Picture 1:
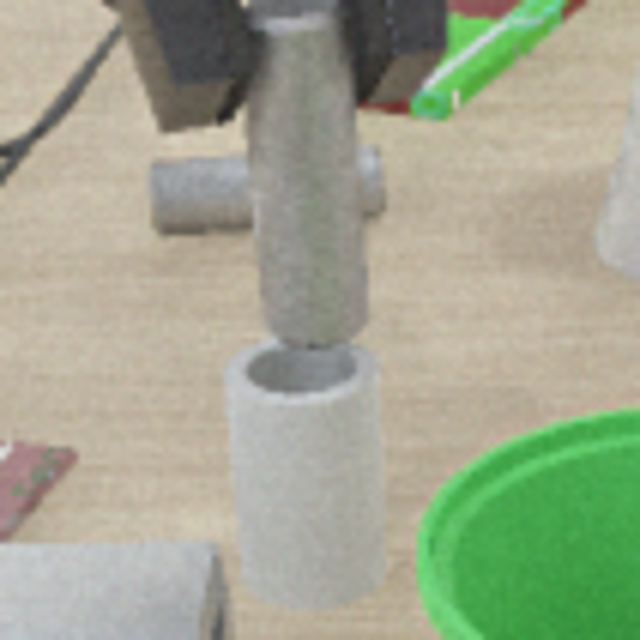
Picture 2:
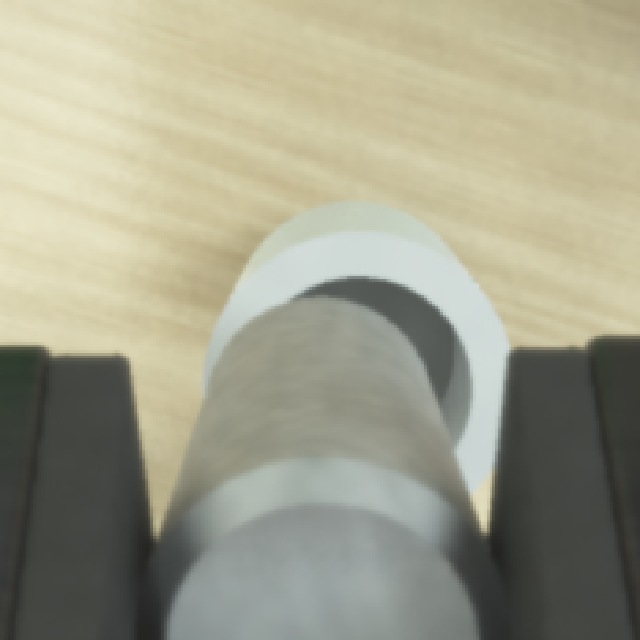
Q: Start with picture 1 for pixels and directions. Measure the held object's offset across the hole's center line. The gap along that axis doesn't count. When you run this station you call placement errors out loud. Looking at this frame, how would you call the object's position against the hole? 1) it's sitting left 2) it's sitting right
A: 2

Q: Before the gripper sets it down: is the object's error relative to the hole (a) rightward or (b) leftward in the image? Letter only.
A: a

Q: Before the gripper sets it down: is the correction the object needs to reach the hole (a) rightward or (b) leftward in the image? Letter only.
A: b
